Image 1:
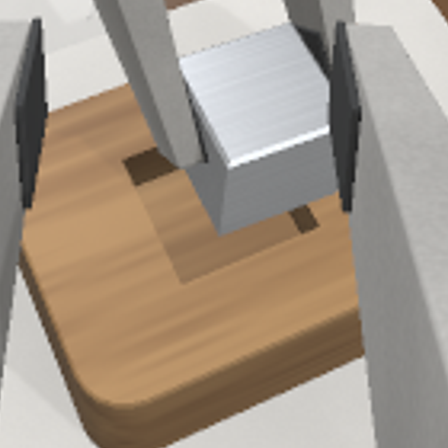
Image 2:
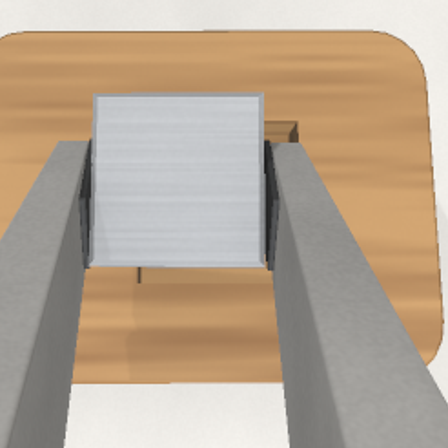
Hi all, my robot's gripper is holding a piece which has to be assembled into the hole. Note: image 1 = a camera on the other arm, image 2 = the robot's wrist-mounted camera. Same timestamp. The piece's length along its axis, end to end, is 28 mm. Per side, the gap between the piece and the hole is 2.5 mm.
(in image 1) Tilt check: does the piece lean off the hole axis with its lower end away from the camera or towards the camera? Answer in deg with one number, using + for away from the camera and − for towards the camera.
-4
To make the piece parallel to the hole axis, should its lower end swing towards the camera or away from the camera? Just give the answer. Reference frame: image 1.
Away
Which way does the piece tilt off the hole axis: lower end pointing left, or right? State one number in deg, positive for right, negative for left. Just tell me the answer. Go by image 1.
-1
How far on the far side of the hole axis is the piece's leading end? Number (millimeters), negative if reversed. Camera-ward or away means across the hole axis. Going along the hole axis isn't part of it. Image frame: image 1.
3.5
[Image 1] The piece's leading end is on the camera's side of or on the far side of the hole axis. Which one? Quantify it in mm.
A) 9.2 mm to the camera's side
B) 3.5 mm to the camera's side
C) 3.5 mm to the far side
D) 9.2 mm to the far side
C
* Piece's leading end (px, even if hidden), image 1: (250, 164)
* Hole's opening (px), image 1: (219, 192)
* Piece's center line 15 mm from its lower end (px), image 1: (256, 125)
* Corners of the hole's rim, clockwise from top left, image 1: (121, 159), (252, 109), (320, 226), (181, 285)
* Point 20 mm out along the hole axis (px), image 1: (222, 148)
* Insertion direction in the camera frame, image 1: [-0.02, 0.61, 0.79]
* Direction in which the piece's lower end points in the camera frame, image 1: [-0.05, 0.65, 0.76]
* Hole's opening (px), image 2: (219, 200)
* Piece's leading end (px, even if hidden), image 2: (184, 193)
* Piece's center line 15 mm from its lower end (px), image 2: (181, 185)
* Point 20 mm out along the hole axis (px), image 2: (224, 186)
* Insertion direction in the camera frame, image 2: [0.00, 0.22, 0.98]
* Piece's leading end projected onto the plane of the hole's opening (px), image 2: (184, 199)
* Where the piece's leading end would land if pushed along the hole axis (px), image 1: (248, 182)
